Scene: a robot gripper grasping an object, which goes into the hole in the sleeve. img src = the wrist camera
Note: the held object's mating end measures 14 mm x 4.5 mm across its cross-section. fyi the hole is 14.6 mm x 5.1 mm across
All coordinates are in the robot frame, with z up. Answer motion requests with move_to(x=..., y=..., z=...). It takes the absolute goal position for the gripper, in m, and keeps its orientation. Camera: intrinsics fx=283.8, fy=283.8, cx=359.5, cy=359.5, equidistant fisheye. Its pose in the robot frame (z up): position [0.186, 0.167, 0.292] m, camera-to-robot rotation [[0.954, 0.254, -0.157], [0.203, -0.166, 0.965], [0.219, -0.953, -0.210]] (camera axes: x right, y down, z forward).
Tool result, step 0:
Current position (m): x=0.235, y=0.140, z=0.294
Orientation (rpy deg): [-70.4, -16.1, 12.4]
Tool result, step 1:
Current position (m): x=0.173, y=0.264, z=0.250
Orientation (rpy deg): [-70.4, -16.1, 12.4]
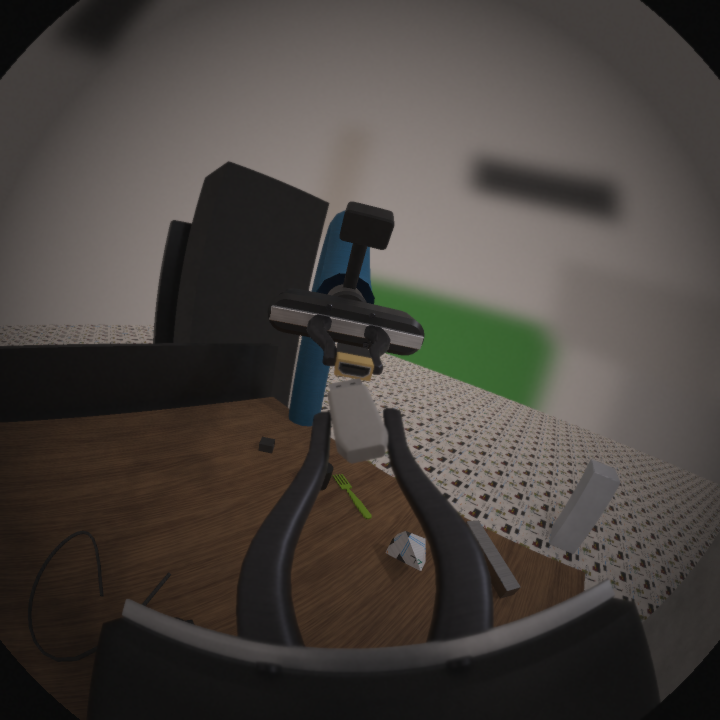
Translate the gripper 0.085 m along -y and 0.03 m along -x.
move_to(x=0.143, y=0.179, z=0.250)
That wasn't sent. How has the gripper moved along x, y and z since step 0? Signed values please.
x=-0.062, y=0.124, z=-0.044
